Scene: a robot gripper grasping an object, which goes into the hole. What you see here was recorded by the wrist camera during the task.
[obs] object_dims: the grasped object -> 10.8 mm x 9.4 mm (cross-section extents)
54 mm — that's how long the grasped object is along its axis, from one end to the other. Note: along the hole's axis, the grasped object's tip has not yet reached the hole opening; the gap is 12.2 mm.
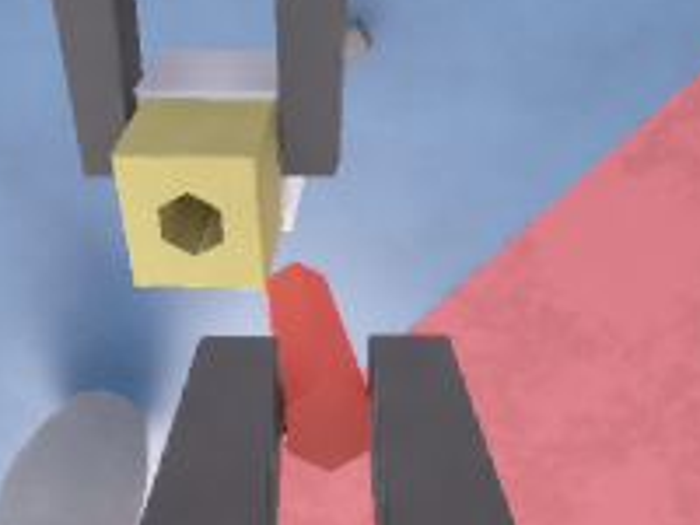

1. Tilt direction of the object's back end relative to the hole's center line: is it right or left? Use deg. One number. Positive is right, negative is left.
5

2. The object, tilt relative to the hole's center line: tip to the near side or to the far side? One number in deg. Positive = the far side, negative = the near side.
22

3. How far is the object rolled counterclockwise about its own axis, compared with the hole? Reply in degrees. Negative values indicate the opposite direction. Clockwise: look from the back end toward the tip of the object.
-1

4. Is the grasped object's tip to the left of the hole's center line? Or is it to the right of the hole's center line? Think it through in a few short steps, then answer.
Tip at (296, 293), hole at (191, 225)
Gap along the axis ≈ 12.2 mm
Pushed straight in, it lands at (305, 251)
Its miss has a component of 116.8 px right
Scale that way ≈ 5.96 px/mm
Offset = 116.8 / 5.96 = 19.6 mm
So: Right

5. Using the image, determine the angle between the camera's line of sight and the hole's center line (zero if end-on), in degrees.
34°

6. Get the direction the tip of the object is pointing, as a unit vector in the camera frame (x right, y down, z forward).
[-0.07, -0.34, 0.94]

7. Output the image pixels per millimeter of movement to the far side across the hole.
5.0
